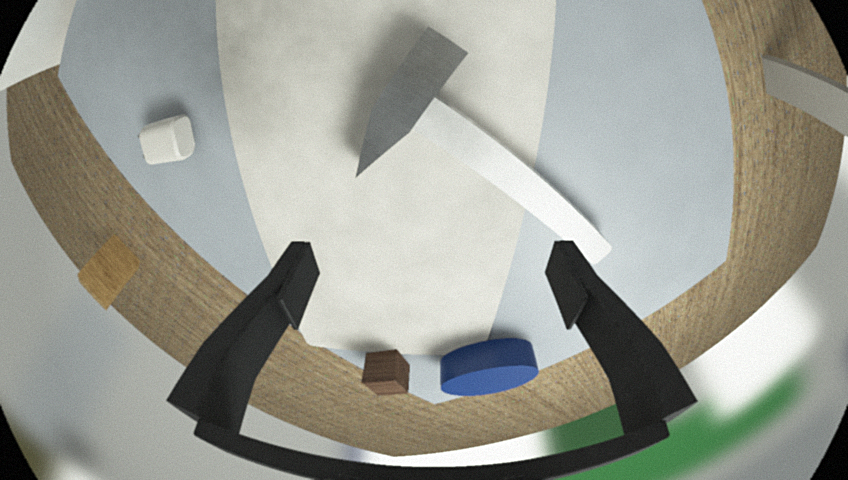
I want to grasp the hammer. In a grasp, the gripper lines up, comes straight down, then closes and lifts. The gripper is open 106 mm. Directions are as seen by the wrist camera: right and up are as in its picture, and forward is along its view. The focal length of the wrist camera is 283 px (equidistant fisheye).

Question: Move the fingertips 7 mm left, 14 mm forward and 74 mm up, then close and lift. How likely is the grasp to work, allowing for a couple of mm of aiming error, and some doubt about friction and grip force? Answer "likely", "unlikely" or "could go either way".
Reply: could go either way

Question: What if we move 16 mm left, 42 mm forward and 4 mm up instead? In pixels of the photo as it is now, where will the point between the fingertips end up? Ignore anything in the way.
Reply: (403, 247)

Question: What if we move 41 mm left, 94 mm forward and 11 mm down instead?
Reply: (375, 263)

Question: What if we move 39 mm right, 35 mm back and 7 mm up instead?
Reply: (552, 243)

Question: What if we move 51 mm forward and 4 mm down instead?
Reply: (429, 259)

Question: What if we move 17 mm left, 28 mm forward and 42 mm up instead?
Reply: (399, 176)

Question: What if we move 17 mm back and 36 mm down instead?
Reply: (433, 353)

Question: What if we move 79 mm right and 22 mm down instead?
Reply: (591, 300)
